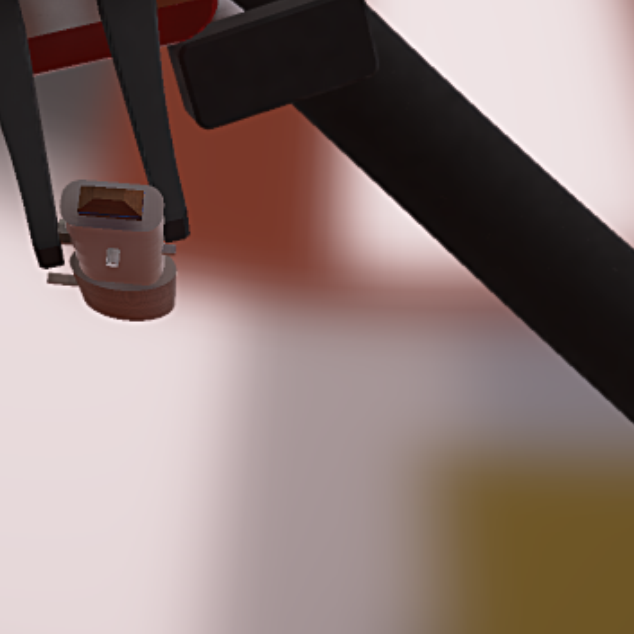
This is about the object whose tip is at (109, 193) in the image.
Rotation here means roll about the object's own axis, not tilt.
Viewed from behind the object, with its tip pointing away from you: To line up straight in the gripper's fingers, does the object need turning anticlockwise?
no
